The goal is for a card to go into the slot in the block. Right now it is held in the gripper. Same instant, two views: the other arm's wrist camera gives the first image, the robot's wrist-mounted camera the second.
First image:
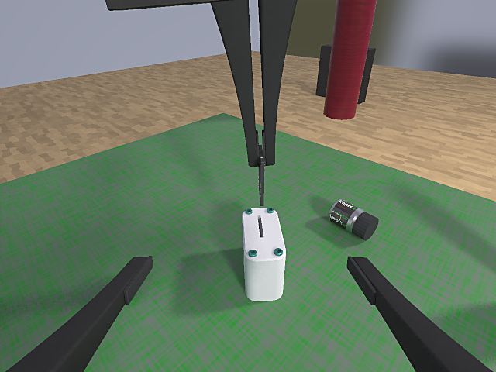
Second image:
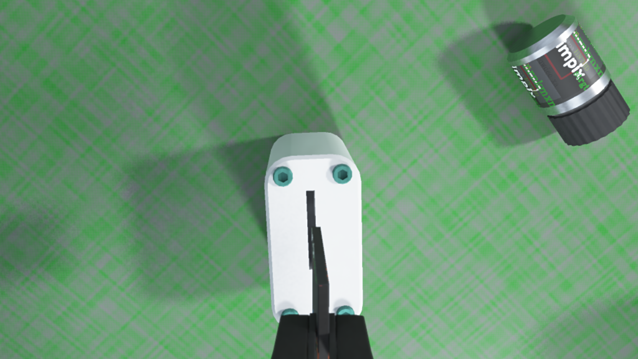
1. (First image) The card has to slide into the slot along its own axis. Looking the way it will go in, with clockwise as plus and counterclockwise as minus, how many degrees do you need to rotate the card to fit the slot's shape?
-1.8°
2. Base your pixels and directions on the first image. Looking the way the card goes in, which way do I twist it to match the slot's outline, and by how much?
Counterclockwise, 1.8°
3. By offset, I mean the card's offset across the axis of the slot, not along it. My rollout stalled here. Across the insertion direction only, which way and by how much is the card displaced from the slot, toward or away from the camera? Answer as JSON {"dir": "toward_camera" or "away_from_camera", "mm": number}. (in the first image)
{"dir": "toward_camera", "mm": 1}
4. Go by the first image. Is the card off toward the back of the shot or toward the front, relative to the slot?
Toward the front
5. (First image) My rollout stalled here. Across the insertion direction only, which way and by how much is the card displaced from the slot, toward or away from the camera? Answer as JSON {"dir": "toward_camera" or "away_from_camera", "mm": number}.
{"dir": "toward_camera", "mm": 1}
